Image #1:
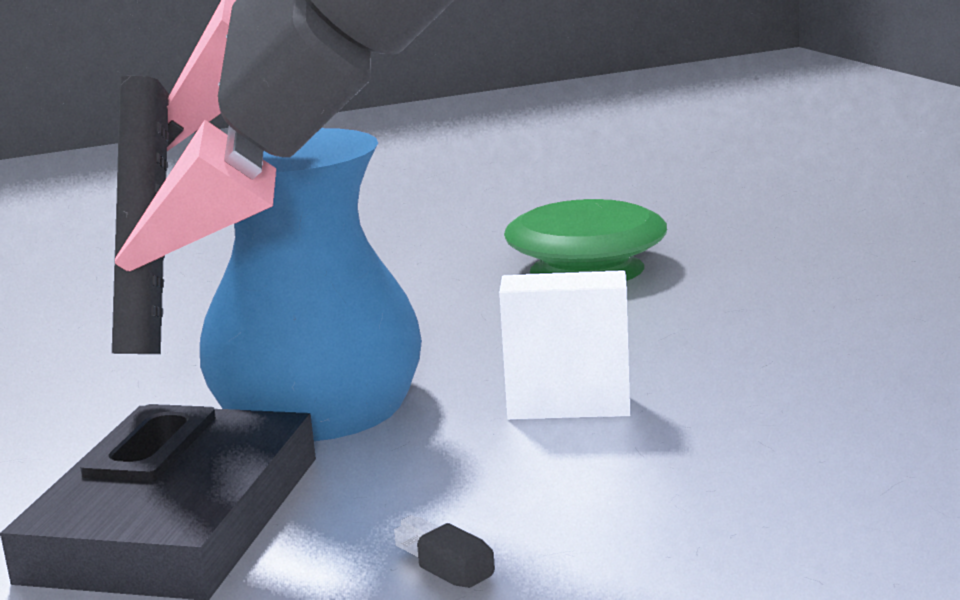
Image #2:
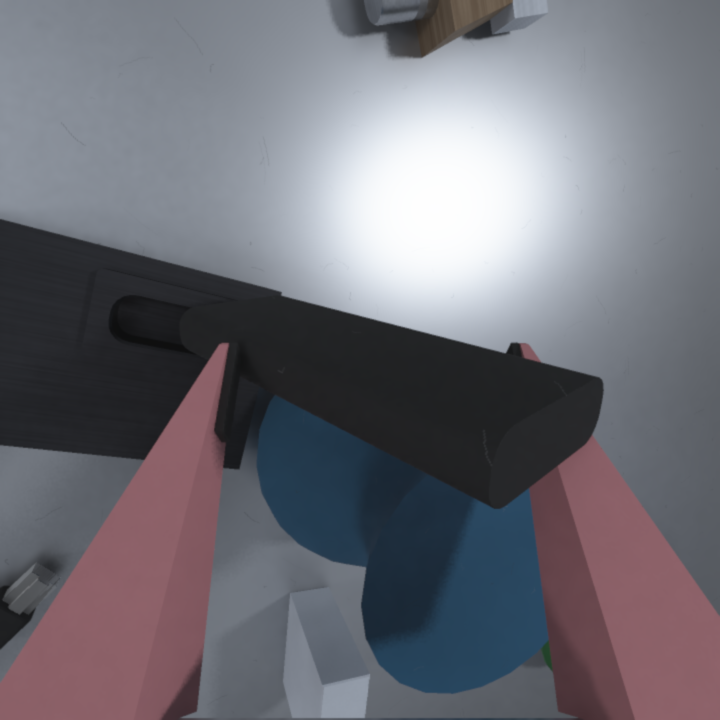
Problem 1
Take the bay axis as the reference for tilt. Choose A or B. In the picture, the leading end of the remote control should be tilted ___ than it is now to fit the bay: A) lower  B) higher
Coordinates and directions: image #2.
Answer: A

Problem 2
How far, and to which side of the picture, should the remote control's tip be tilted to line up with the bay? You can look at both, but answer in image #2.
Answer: 22° to the right

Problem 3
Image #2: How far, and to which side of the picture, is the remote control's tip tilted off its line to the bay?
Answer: 22° to the left

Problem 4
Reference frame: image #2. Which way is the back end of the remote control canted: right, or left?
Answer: It's canted right.

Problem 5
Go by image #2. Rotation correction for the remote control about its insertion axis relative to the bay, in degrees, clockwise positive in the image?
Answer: +19

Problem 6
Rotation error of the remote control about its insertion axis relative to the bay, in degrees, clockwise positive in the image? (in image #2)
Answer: -19

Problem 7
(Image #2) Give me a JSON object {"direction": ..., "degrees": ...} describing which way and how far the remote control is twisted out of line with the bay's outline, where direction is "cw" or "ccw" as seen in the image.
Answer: {"direction": "ccw", "degrees": 19}

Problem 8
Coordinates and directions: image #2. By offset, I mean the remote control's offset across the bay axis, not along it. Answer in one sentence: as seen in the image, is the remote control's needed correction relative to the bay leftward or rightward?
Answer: Its needed correction is leftward.

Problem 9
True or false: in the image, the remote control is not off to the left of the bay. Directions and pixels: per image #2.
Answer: True

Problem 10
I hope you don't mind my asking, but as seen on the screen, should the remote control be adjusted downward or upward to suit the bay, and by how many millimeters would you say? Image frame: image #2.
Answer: Downward, 5.0 mm
